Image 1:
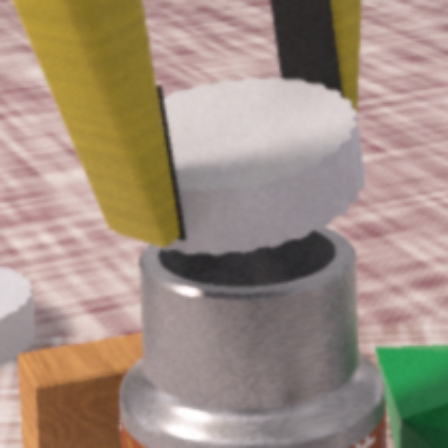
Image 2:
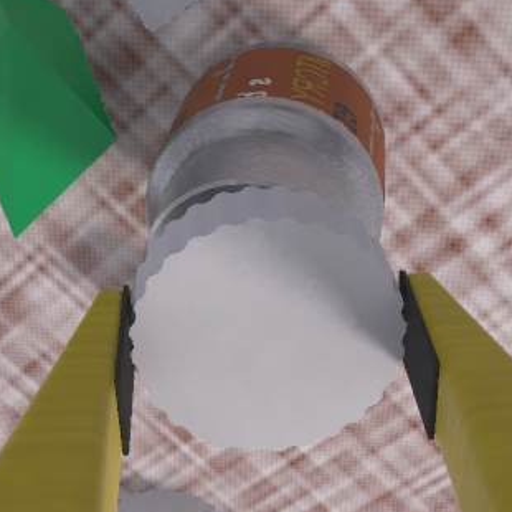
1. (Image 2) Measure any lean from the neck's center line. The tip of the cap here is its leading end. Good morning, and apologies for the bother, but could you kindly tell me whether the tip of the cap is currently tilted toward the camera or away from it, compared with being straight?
Away

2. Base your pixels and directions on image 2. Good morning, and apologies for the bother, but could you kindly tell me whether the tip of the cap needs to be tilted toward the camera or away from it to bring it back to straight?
Toward

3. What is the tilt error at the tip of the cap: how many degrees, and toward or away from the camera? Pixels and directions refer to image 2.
2.7° away from the camera

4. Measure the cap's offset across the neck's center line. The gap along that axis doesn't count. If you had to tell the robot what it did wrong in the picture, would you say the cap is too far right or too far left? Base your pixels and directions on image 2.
I'd say it's too far right.

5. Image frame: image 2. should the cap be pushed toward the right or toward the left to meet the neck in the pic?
toward the left

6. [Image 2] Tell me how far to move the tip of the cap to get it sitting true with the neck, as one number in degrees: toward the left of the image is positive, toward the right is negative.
-9.5°

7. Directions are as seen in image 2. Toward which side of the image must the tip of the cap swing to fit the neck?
Right

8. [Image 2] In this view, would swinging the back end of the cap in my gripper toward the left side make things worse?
No

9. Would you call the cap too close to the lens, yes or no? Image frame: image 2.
Yes

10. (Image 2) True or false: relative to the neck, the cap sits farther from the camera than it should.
False
